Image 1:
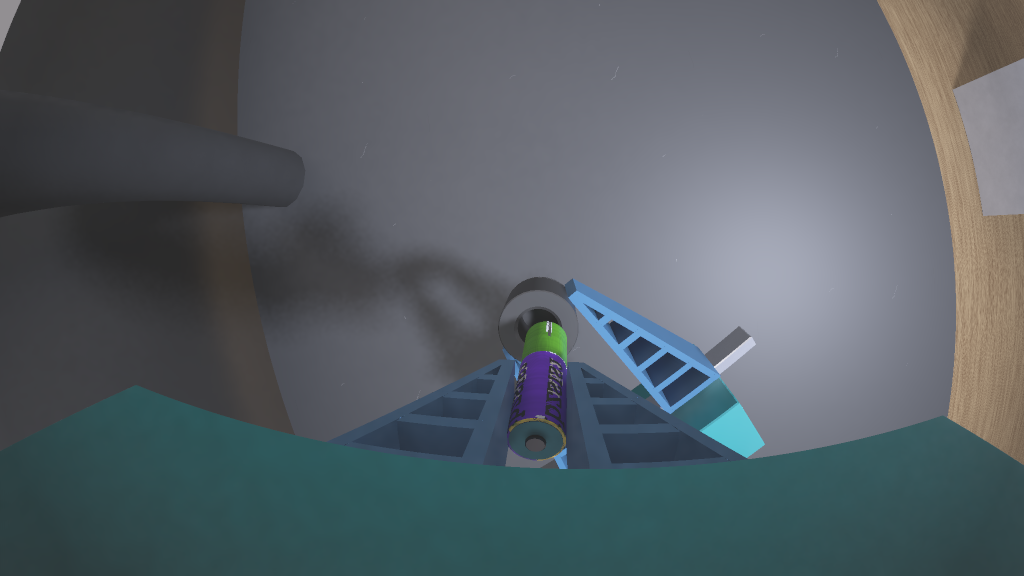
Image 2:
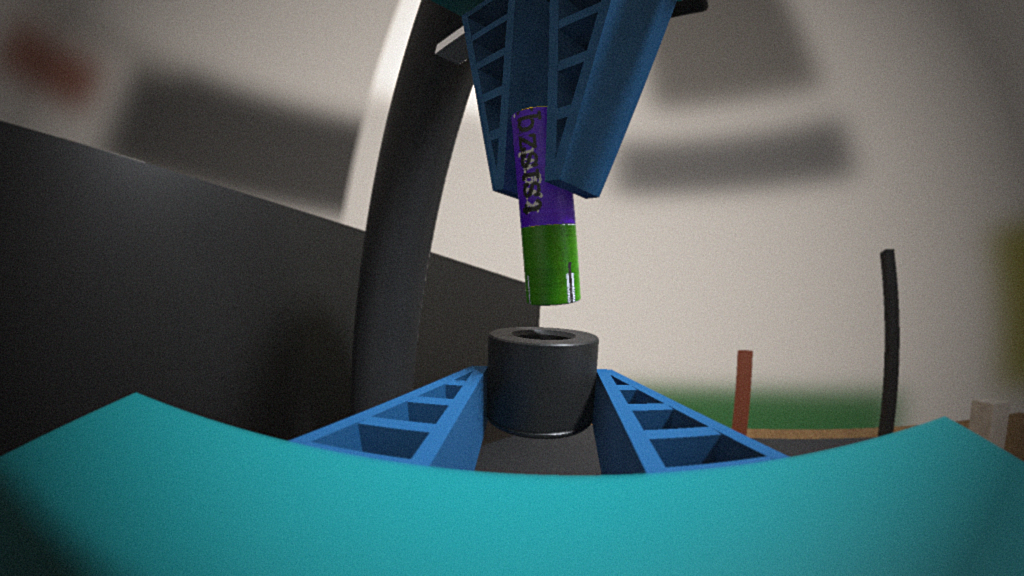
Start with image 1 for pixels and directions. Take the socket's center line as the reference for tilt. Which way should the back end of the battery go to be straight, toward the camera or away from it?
Toward the camera, by 8°.
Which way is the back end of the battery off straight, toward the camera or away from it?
Away from the camera, by 8°.
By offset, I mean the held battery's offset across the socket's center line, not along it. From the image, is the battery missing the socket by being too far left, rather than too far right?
No
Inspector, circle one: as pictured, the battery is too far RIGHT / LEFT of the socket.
Right
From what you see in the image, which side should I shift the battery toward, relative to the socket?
The left
